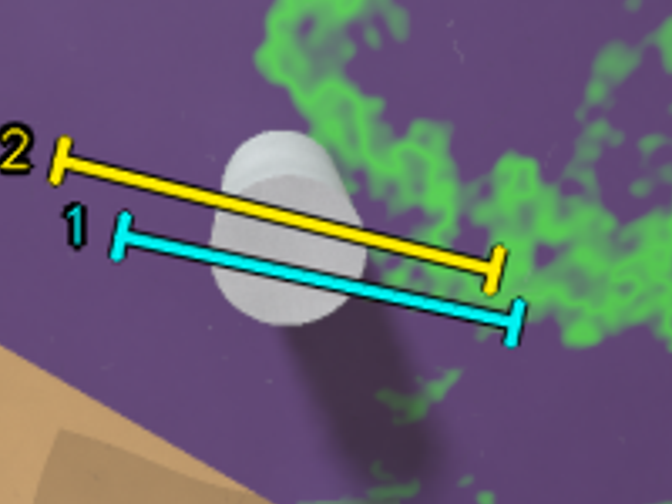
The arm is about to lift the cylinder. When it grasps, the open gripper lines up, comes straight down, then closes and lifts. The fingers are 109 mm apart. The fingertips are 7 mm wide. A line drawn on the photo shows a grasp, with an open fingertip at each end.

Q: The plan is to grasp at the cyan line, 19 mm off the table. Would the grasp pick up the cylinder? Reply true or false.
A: false
